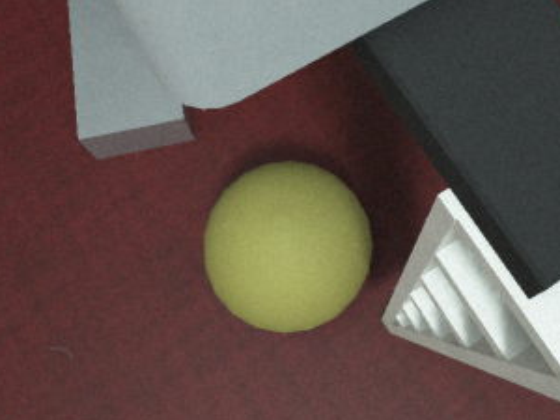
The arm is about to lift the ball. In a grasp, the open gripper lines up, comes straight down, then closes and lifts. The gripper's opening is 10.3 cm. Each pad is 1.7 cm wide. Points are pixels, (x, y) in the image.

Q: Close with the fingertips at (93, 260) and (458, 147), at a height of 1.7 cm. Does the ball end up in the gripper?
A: Yes.
